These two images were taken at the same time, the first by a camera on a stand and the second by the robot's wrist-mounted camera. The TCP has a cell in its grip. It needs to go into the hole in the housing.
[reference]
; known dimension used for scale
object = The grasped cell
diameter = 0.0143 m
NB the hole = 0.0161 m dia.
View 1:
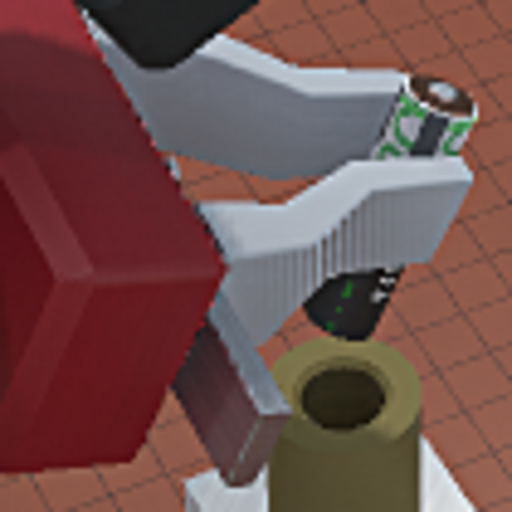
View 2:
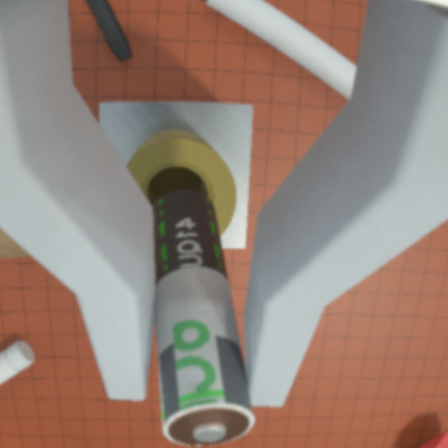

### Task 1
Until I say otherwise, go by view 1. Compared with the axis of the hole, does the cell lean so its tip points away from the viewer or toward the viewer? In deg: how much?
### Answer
toward, 16 deg
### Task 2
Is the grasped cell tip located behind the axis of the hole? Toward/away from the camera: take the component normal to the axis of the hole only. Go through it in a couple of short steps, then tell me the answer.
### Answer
Tip at (337, 319), hole at (342, 393)
Gap along the axis ≈ 20.1 mm
Pushed straight in, it lands at (339, 391)
Its miss has a component of 2.6 px away from the viewer
Scale that way ≈ 3.96 px/mm
Offset = 2.6 / 3.96 = 0.7 mm
Answer: yes
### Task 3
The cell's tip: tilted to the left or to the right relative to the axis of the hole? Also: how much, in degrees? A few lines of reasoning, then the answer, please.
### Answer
Tip at (337, 319)
50 mm back along its center line: (441, 95)
If it were straight, that would be at (333, 123)
The difference has a component of 110.0 px to the right
At about 5.69 px/mm, that's 110.0 / 5.69 = 19.3 mm
Its rear end leans asin(19.3 / 50) = 23° that way, so its tip points to the left
Answer: left, 23 deg
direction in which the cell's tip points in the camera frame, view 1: [-0.39, 0.80, 0.45]
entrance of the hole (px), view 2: (176, 198)
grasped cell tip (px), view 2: (182, 214)
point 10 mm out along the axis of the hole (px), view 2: (177, 206)
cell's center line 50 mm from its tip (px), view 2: (209, 428)
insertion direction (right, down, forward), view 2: [-0.08, -0.46, 0.88]
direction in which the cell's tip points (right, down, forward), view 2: [-0.12, -0.82, 0.56]
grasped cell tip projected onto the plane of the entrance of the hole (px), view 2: (180, 197)
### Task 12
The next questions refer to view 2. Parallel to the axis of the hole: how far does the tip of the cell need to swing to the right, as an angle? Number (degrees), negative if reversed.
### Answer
3
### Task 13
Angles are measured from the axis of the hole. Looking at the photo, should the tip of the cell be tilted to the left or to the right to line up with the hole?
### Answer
To the right.
